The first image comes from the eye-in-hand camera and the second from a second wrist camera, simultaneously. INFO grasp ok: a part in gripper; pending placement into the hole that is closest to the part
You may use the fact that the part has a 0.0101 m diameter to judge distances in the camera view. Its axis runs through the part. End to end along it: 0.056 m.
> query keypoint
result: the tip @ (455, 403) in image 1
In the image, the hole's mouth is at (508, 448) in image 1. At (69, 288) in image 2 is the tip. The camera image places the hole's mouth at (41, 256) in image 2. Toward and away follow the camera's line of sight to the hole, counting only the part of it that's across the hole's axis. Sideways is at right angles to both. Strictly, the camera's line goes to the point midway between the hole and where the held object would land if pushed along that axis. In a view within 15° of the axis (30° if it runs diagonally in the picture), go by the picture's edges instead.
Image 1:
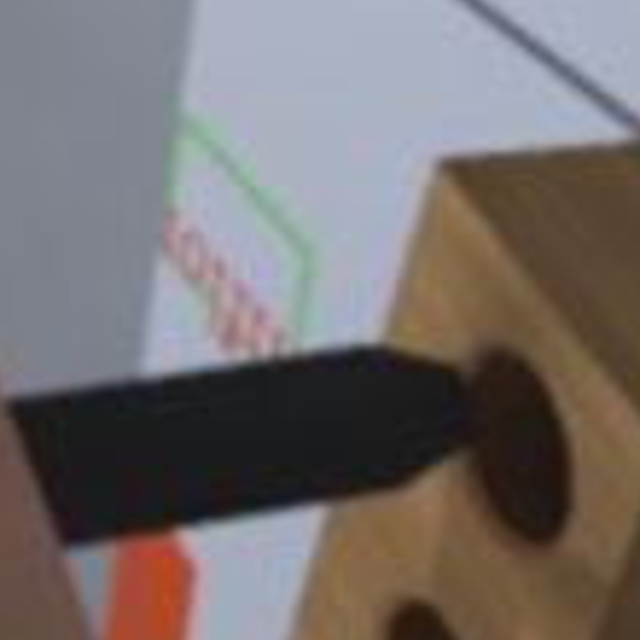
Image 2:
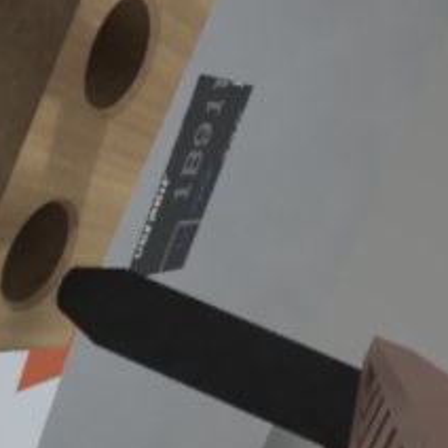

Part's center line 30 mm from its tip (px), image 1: (73, 467)
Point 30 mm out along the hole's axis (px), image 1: (141, 500)
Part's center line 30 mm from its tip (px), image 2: (288, 384)
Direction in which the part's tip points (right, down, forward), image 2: [-0.90, -0.40, 0.16]
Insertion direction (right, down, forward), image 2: [-0.86, -0.48, 0.18]
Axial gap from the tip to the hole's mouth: 3.7 mm
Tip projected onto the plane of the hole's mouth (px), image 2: (44, 274)
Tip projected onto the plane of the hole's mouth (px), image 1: (498, 397)

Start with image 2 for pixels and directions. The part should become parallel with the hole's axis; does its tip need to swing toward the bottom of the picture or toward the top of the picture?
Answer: Up

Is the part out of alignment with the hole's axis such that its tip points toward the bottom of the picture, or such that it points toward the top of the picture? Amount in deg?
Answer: Down, 5 deg

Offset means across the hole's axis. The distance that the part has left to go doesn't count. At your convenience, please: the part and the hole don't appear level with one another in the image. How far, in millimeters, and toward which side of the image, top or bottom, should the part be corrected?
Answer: Toward the top, 1.8 mm

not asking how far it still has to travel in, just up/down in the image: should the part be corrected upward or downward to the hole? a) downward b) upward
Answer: b

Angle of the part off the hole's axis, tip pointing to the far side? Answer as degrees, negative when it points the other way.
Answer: -1

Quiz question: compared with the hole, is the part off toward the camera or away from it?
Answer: Away from it

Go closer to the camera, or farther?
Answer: Closer.
